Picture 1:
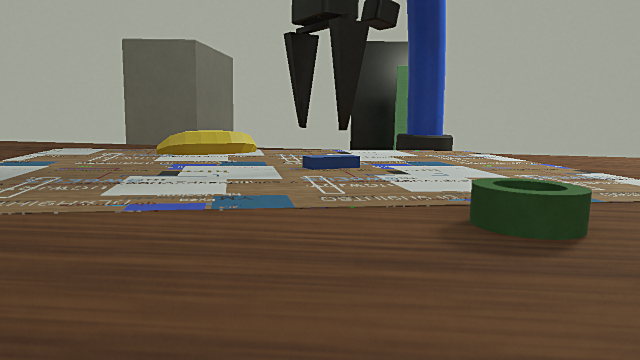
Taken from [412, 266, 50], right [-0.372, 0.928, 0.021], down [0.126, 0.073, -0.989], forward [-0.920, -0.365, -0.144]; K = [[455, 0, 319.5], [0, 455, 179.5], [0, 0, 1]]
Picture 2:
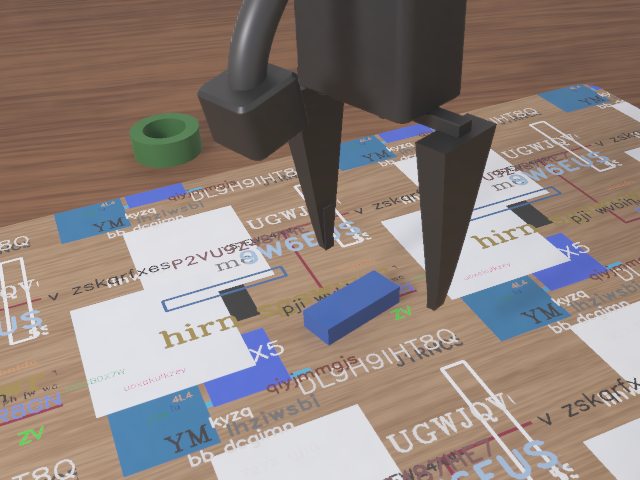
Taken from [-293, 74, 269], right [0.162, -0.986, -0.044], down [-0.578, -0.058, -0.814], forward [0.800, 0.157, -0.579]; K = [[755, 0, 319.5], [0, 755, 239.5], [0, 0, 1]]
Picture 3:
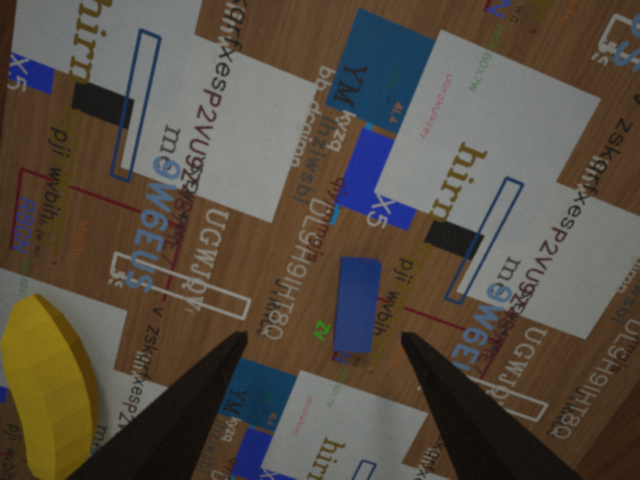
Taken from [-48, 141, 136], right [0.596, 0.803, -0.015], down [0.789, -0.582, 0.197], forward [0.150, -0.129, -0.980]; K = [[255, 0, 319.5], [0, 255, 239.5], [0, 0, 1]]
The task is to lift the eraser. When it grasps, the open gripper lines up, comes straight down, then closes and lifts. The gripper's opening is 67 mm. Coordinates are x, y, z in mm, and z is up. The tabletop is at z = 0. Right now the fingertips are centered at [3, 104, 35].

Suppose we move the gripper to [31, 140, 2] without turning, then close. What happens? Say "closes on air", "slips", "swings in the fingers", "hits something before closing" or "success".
hits something before closing
